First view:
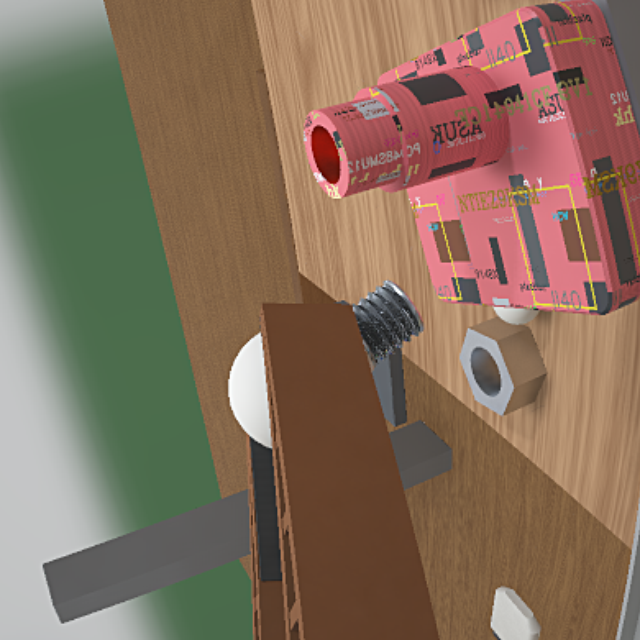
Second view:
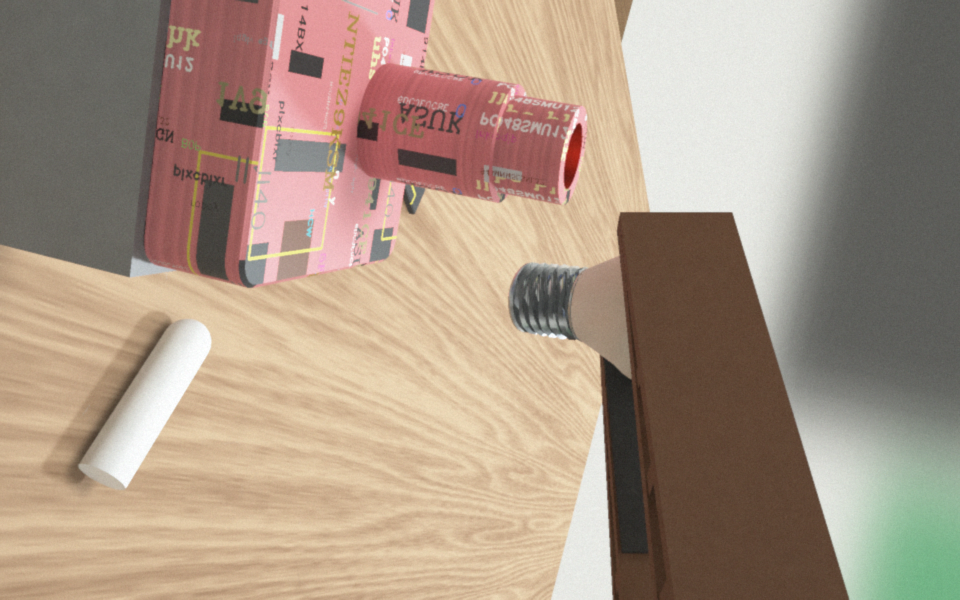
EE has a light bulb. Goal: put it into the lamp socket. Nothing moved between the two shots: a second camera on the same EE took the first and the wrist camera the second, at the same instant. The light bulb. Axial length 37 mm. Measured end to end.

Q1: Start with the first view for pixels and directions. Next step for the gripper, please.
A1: Swing the light bulb's rear end 17° toward the top of the picture and 10° to the near side, pivoting on its leading end. Shift the light bulb 32.5 mm toward the top of the picture and 21.1 mm to the far side. Then slide it straight in.

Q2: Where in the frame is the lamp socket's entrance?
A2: (325, 154)

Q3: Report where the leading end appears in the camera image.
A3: (405, 304)

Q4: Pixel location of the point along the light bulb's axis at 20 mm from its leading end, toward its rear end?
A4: (319, 368)

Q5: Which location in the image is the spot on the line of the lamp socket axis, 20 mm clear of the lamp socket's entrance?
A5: (238, 179)

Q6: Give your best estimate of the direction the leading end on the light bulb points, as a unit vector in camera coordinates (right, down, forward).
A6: [0.81, -0.58, -0.08]

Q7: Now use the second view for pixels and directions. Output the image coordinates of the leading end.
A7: (526, 297)

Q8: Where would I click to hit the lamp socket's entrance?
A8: (573, 156)

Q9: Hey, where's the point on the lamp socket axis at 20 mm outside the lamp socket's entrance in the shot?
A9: (676, 175)

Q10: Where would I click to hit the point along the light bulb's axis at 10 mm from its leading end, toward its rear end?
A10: (579, 303)

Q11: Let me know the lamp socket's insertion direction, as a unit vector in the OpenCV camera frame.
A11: [-0.94, -0.22, 0.27]

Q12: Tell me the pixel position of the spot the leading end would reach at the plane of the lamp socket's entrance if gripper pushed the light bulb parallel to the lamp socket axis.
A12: (506, 292)

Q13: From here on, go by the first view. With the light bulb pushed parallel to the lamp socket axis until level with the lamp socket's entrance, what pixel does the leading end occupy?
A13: (421, 299)
